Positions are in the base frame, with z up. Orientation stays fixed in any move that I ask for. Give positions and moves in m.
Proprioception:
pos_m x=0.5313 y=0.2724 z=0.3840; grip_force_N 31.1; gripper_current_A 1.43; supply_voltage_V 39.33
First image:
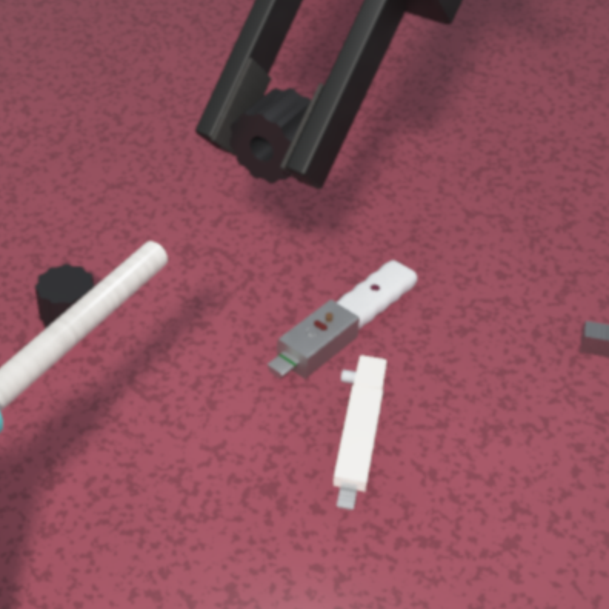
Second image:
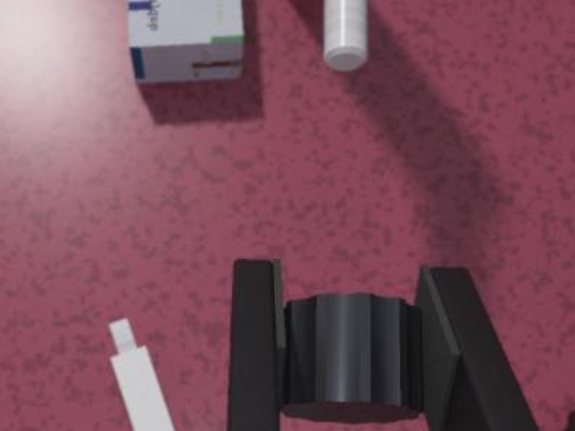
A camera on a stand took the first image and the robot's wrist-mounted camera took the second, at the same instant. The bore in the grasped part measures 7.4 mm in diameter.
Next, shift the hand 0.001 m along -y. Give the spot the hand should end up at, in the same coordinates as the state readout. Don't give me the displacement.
x=0.5313 y=0.2714 z=0.3840
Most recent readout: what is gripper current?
1.43 A
